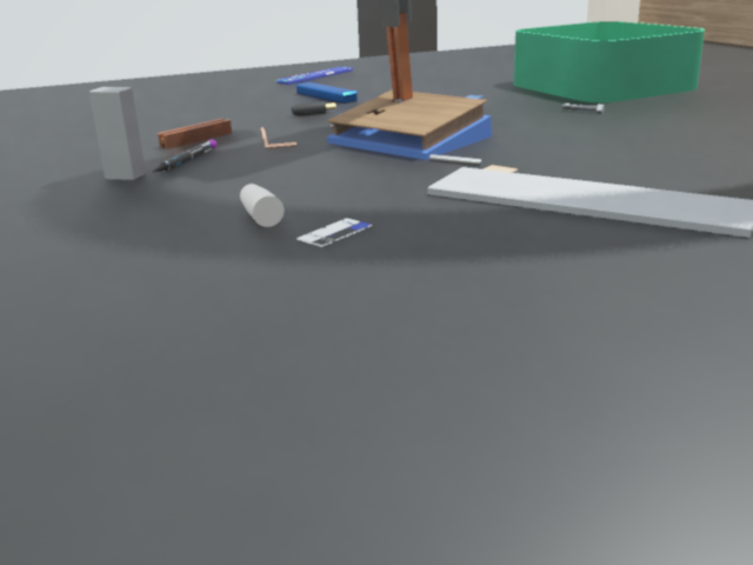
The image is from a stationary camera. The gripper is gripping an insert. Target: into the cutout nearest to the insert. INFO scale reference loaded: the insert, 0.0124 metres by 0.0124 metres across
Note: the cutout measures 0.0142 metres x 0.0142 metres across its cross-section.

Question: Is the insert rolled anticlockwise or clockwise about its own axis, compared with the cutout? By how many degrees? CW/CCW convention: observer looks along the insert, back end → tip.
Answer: Unclear from this view: probably between 17° clockwise and 22° anticlockwise. A closer look or another angle would help.

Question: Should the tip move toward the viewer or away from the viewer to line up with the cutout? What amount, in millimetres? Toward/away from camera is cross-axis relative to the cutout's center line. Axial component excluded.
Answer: Can't tell exactly from this view: probably between 3 mm toward and 12 mm away. I'd look again from closer, or from another side.

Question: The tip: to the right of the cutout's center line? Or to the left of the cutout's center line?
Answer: Right

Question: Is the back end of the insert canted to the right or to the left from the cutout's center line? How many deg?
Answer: 1° right
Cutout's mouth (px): (400, 100)
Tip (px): (403, 98)
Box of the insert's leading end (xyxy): [393, 96, 413, 101]
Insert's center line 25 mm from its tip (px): (400, 69)
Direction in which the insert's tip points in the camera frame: [0.11, 0.89, 0.45]
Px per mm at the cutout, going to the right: 1.1
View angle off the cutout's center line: 74°
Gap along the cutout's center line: 1 mm
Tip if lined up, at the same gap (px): (400, 99)
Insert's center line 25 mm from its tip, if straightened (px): (400, 70)
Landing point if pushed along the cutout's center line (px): (403, 99)
